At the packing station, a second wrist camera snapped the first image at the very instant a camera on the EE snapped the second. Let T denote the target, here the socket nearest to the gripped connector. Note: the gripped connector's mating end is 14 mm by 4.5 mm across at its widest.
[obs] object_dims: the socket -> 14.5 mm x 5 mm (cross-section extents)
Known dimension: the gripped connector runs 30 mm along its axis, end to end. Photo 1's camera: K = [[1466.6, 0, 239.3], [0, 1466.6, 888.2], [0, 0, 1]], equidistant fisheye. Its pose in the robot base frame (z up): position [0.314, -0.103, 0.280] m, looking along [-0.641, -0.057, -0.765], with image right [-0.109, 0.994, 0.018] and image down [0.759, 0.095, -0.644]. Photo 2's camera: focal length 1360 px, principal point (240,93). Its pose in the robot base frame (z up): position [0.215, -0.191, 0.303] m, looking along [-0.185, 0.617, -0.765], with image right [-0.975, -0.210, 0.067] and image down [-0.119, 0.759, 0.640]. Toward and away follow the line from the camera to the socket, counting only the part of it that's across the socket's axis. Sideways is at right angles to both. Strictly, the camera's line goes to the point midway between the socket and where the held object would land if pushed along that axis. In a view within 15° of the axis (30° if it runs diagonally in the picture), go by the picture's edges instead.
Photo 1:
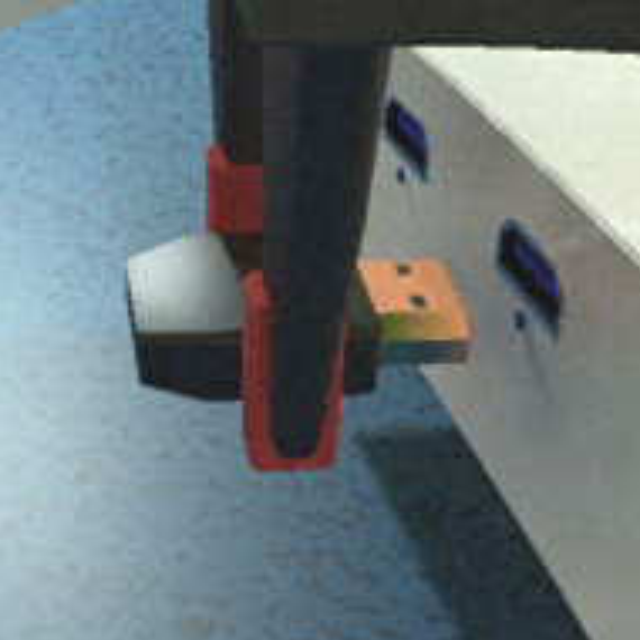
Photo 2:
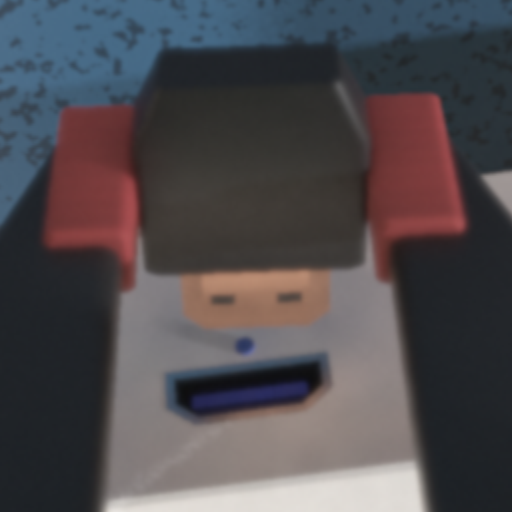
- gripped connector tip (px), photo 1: (453,304)
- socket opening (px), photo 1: (529,271)
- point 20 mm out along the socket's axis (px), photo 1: (321,282)
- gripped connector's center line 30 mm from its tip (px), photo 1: (132,319)
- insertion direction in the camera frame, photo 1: [0.97, -0.16, 0.16]
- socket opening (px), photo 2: (248,390)
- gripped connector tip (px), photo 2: (256,310)
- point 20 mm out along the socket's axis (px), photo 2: (221,249)
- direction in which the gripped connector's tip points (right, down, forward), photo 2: [0.03, 0.77, 0.63]
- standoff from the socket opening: 6 mm
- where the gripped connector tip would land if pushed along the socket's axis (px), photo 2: (264,353)
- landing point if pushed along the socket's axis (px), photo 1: (516,301)
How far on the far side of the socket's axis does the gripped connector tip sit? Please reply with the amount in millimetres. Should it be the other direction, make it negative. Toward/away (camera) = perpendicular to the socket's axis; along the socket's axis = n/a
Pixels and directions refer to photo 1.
4
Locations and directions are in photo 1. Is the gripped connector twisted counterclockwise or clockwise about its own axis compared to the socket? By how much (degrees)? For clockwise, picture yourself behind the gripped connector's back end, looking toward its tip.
clockwise, 3°
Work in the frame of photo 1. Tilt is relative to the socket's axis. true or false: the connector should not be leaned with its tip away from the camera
false
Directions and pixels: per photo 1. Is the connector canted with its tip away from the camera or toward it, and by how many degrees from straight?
Tip toward the camera, 5°
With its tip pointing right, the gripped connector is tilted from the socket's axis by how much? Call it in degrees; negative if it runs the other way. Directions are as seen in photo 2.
-5
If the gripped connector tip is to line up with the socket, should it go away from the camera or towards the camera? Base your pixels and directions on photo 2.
towards
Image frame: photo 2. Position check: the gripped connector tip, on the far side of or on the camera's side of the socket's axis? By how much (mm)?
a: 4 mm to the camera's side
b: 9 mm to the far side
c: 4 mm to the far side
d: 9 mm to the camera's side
c
